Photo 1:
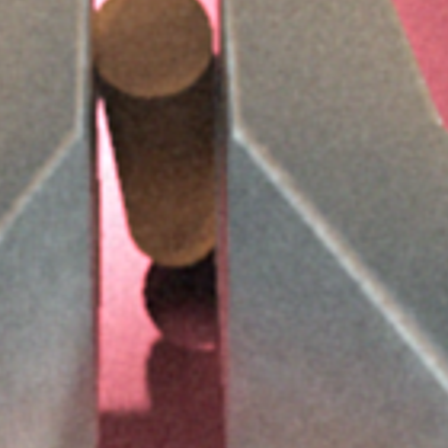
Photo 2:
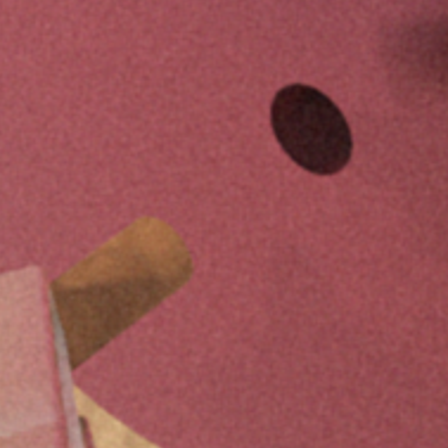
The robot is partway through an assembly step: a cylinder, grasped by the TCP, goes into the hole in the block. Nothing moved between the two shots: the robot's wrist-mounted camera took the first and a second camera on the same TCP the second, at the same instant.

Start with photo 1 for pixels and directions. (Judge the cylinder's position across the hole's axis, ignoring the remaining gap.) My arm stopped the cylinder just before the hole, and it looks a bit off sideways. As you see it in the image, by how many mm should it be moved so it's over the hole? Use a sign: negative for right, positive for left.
-2 mm
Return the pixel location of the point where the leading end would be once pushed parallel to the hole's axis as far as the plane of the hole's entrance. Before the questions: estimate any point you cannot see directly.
(173, 282)
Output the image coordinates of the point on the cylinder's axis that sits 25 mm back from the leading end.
(153, 56)
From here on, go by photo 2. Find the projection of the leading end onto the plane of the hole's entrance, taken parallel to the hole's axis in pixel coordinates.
(308, 149)
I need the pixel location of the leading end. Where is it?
(162, 251)
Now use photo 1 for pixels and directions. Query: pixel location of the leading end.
(173, 218)
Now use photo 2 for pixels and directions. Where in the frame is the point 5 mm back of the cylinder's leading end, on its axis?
(107, 292)
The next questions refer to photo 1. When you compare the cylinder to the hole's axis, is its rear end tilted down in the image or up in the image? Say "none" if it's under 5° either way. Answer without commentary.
none
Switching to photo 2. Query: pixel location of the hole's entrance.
(310, 130)
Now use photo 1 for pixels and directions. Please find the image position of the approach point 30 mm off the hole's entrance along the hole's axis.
(208, 136)
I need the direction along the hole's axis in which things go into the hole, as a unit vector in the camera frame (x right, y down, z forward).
[0.03, 0.37, 0.93]
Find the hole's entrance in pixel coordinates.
(199, 291)
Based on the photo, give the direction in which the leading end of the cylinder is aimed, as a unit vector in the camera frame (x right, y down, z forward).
[0.07, 0.37, 0.92]
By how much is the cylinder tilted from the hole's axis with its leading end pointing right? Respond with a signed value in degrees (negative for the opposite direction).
+2
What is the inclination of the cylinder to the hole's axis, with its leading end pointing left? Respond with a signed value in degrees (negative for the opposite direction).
-2
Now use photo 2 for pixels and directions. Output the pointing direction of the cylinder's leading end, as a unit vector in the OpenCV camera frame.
[0.75, -0.53, 0.39]
